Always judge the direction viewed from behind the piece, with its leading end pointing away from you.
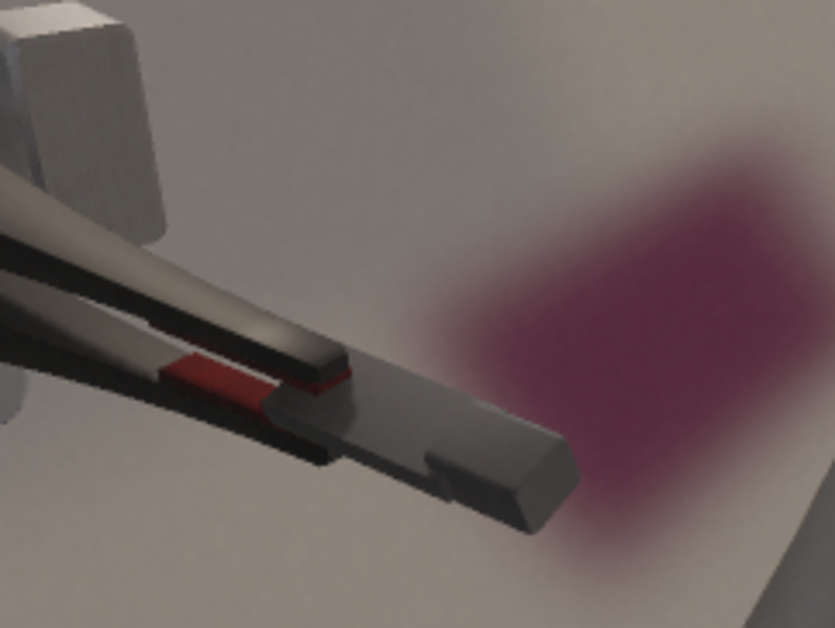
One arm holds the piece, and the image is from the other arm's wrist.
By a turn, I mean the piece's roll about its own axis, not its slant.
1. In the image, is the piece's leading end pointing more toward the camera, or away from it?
toward

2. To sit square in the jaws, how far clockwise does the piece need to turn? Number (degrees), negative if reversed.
-19

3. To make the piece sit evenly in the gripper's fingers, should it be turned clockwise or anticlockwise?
anticlockwise
